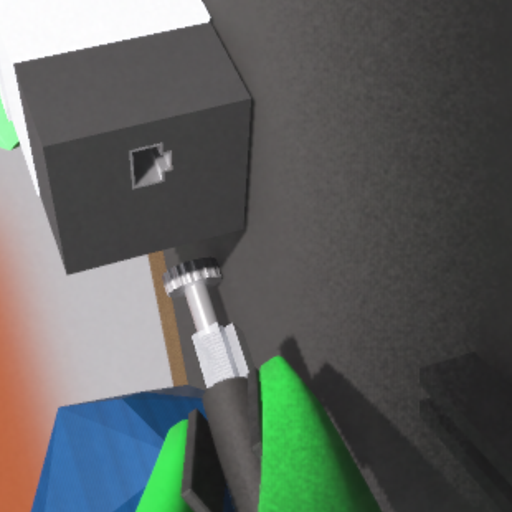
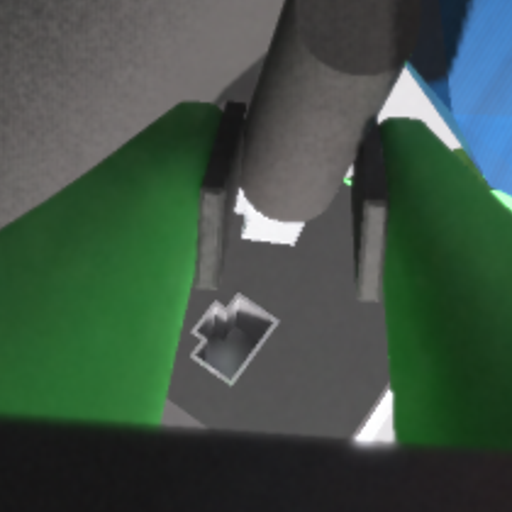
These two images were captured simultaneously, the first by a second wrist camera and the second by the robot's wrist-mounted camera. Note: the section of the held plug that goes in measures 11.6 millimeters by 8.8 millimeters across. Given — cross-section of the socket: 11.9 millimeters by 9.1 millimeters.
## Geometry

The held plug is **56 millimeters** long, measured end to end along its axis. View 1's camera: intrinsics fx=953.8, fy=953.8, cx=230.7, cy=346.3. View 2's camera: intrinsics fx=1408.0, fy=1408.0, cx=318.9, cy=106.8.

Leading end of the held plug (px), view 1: [216, 338]
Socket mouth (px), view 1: [147, 166]
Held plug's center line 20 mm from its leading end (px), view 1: [240, 415]
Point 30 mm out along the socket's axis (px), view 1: [186, 257]
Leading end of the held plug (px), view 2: [271, 199]
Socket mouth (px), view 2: [235, 338]
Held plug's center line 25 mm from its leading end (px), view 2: [303, 124]
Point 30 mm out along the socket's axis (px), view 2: [245, 275]
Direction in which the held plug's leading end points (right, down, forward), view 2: [-0.18, 0.40, 0.90]
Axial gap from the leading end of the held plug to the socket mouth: 51.1 mm
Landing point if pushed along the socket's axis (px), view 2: [247, 321]
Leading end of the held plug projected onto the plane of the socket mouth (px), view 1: [147, 176]

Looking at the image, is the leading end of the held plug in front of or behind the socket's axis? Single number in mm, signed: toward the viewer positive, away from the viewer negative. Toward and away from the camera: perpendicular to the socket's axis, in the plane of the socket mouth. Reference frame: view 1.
-3.4

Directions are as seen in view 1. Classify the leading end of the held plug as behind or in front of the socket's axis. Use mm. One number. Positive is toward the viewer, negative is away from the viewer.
-3.4

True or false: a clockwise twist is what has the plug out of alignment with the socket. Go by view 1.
False

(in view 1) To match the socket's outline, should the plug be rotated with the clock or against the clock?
with

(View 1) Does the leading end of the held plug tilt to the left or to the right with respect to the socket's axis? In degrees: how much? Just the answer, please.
4.9 deg right

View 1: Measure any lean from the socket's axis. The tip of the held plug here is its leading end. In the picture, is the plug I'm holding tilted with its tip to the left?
No

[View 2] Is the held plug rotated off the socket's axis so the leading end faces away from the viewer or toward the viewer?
Away

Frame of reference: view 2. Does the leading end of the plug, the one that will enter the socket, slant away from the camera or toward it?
away
